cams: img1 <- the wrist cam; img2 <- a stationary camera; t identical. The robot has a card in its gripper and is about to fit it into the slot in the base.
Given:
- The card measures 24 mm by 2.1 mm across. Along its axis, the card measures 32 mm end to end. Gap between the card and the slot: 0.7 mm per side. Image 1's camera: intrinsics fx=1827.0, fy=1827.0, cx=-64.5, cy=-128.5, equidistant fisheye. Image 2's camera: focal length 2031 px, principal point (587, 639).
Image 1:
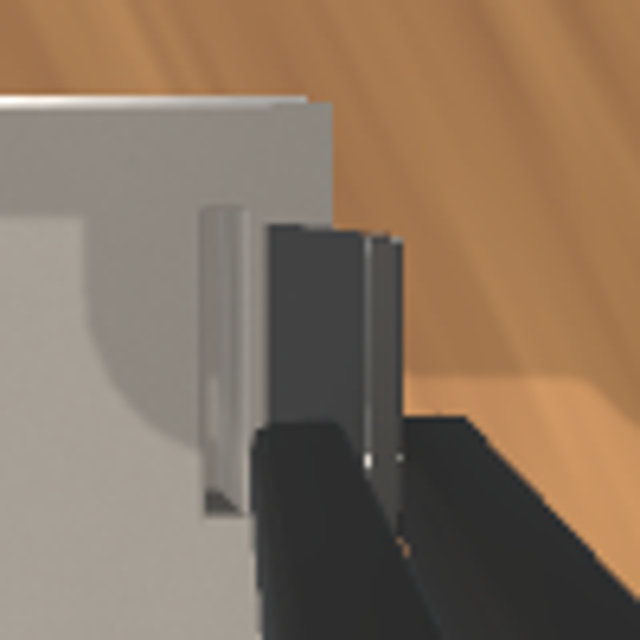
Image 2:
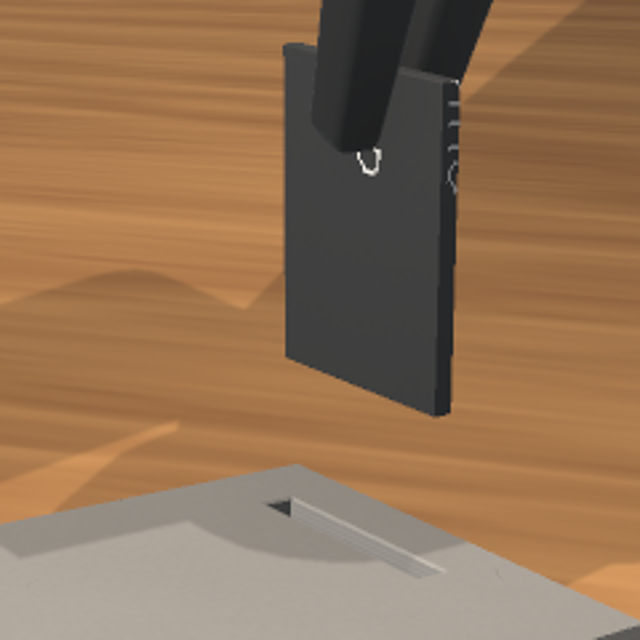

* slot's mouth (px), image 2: (351, 535)
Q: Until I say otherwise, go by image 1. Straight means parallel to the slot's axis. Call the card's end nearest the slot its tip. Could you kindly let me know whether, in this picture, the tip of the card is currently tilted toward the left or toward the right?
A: The tip is tilted toward the right.
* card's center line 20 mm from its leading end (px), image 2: (367, 187)
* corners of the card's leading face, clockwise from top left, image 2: (285, 358), (301, 355), (450, 414), (434, 418)
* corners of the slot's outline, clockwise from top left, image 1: (204, 211), (247, 210), (246, 514), (204, 516)
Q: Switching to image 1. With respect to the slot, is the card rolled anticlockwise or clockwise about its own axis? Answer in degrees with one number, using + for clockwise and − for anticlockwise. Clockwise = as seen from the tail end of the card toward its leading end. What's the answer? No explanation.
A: 0
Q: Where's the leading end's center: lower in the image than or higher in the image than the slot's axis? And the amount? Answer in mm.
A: lower, 0.1 mm
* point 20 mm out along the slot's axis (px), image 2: (359, 348)
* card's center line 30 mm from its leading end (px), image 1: (376, 442)
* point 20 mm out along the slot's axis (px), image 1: (279, 392)
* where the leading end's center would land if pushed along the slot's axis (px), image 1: (237, 365)
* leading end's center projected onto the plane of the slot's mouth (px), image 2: (359, 534)
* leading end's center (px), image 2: (365, 385)
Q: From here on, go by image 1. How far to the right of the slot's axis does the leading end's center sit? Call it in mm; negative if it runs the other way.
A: 0.9
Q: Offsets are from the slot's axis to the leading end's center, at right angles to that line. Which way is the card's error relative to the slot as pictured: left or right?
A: Right
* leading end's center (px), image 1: (280, 386)
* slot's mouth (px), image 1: (226, 364)
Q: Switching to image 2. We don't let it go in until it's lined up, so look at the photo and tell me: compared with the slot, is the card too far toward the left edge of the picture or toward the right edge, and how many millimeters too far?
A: Toward the right edge, 0.7 mm
